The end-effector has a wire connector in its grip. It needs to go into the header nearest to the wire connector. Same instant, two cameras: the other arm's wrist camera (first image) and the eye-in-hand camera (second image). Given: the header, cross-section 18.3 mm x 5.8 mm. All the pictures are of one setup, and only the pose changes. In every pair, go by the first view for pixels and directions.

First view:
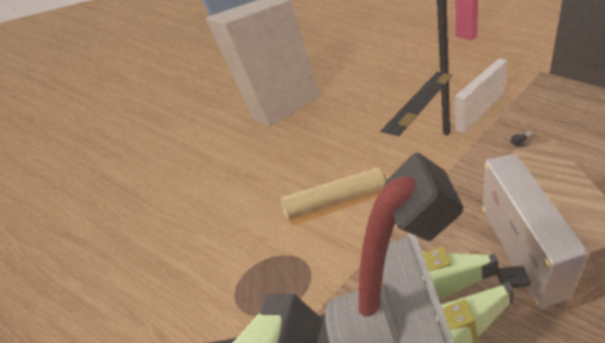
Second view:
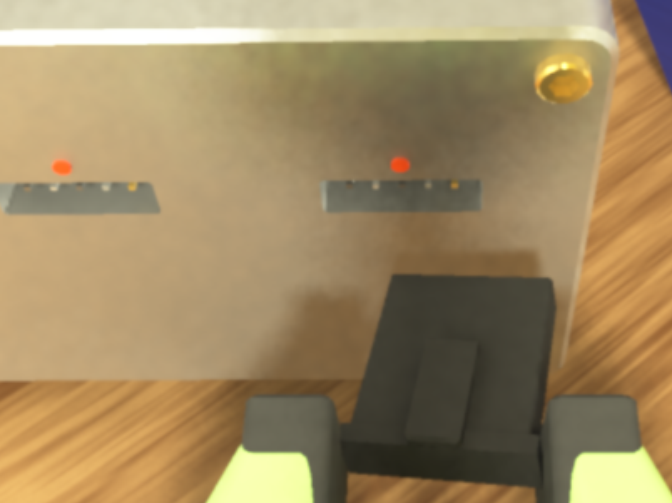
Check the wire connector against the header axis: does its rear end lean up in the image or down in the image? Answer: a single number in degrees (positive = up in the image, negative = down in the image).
+12
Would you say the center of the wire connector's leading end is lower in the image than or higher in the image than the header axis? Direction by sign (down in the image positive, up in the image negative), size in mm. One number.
+9.4
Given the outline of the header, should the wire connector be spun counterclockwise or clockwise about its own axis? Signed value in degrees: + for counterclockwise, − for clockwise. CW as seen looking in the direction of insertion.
-10
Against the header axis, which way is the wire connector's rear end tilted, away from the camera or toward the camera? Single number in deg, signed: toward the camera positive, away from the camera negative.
0
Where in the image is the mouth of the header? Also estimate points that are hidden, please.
x=533, y=260
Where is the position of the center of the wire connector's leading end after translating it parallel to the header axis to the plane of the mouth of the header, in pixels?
x=537, y=272

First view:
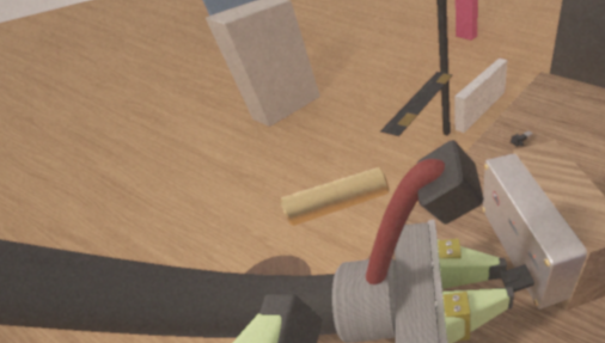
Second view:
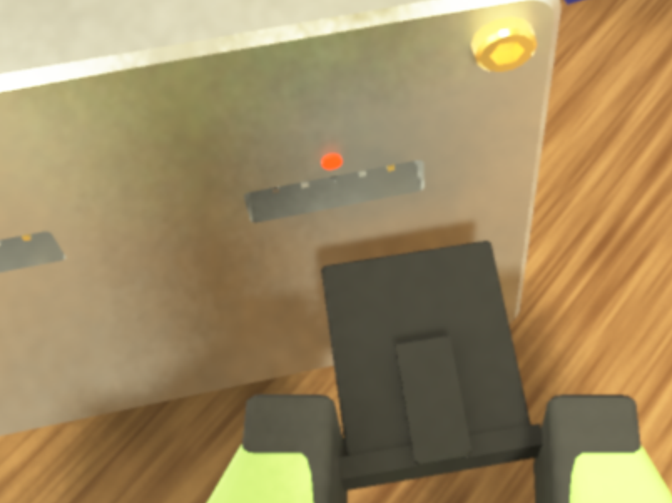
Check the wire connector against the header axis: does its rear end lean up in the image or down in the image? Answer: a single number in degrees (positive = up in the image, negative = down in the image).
-1
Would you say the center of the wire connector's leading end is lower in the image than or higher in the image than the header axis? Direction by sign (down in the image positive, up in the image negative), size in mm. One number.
+9.3
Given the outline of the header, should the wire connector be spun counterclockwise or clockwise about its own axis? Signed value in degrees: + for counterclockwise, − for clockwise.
0
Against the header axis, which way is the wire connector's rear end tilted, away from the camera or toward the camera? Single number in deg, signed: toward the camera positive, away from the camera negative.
-7
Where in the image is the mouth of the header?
x=533, y=260
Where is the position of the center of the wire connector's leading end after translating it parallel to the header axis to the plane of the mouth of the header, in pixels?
x=535, y=272

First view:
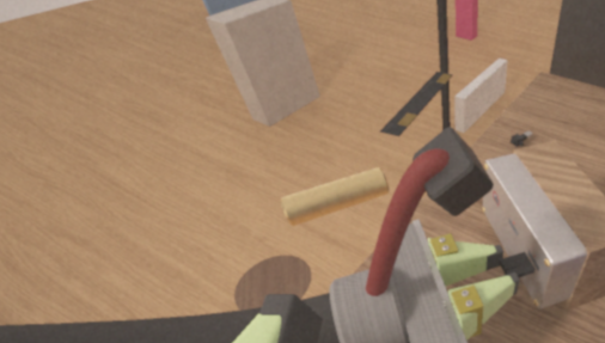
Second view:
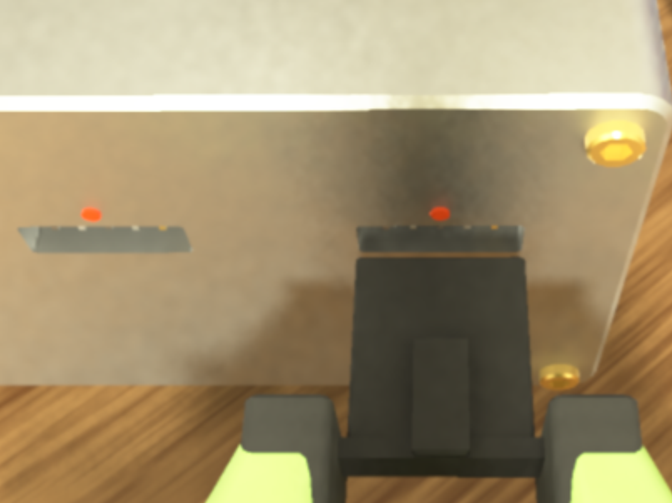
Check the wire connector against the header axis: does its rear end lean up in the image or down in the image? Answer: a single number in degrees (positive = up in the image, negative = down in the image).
0
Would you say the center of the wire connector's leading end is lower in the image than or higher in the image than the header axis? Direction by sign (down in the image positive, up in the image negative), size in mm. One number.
0.0
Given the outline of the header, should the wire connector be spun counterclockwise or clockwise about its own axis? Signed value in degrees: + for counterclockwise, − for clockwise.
0
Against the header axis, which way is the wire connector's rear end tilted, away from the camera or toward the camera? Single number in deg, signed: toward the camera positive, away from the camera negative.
0
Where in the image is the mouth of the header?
x=533, y=260
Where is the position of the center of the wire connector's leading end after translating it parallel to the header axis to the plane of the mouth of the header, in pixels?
x=533, y=260

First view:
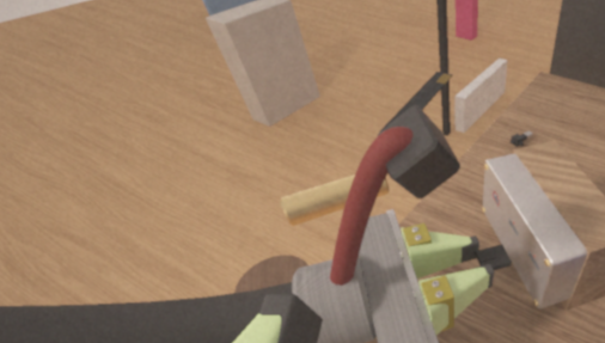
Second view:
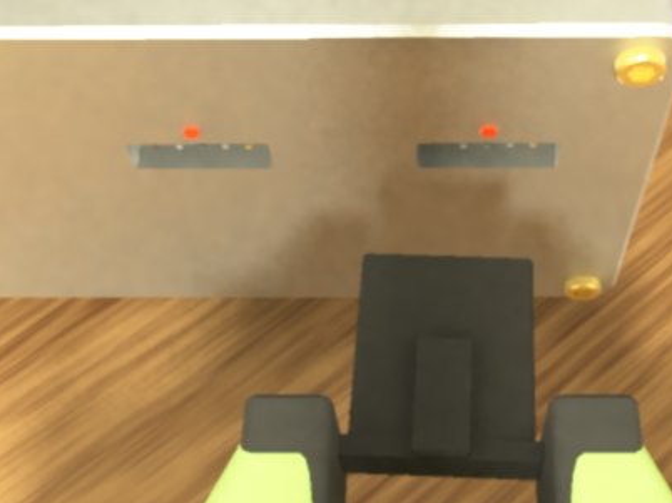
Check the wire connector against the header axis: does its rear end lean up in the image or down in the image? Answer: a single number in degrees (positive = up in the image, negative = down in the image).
+2
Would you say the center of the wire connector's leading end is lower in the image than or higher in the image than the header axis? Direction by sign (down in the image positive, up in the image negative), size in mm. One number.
-10.5
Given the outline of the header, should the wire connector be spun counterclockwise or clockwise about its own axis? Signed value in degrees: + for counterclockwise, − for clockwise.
0
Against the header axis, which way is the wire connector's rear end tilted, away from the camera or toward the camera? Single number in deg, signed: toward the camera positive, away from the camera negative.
-1
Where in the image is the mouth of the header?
x=533, y=260
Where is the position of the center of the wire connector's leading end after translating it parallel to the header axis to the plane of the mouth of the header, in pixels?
x=532, y=246

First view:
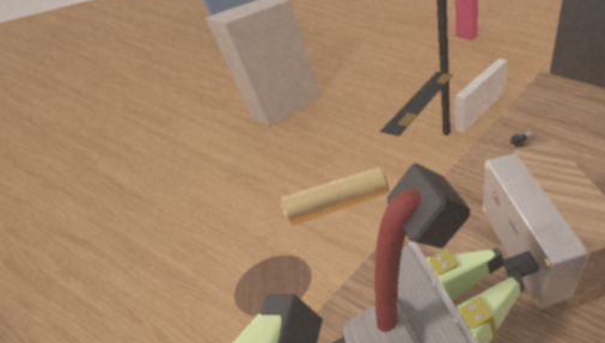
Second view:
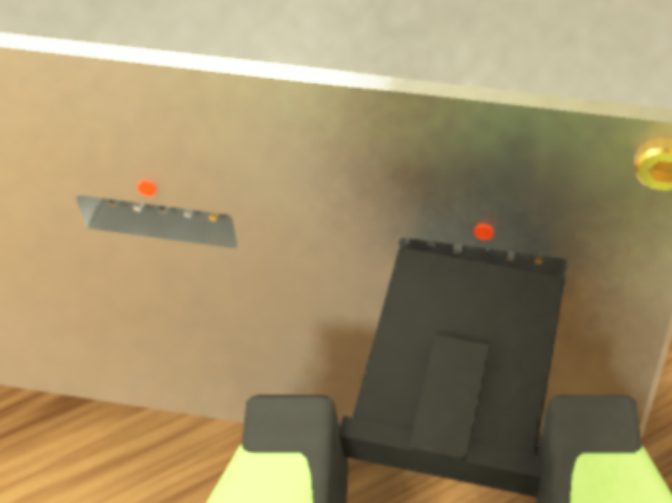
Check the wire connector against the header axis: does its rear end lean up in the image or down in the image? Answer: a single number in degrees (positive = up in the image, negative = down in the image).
-2
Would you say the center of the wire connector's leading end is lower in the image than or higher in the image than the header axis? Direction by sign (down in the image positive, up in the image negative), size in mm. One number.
+0.1
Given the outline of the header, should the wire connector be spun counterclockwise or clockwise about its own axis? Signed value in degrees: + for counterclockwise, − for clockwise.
0
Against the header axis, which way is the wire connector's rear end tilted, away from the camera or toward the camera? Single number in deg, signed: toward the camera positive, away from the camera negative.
-10
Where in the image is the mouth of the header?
x=533, y=260
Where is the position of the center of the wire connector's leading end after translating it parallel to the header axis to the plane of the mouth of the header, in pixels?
x=533, y=260

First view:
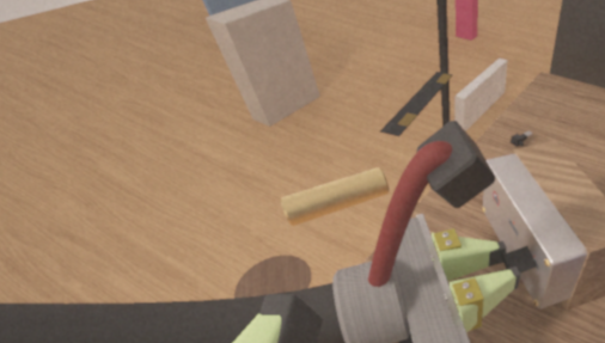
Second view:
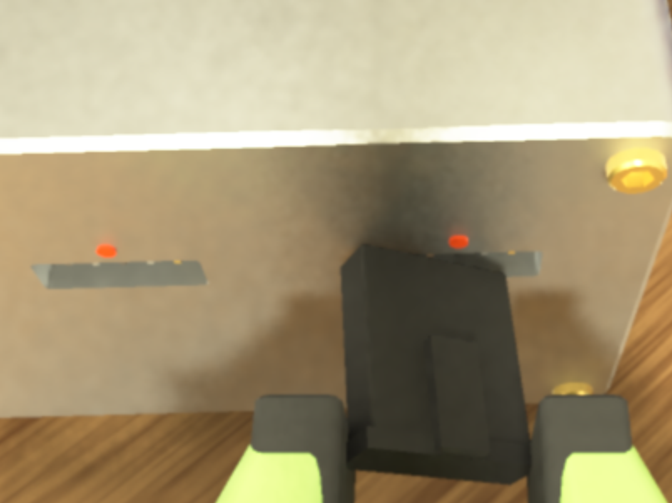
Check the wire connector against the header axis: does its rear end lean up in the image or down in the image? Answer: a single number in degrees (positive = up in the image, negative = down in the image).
-3
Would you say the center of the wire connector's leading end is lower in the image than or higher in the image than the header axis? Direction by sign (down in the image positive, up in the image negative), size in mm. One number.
-3.7
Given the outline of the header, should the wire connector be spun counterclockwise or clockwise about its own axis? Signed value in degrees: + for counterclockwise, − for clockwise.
+30
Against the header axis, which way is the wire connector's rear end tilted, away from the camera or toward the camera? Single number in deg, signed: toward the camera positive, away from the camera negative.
+2
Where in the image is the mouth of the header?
x=533, y=260
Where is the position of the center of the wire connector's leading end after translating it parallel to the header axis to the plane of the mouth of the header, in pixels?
x=531, y=256
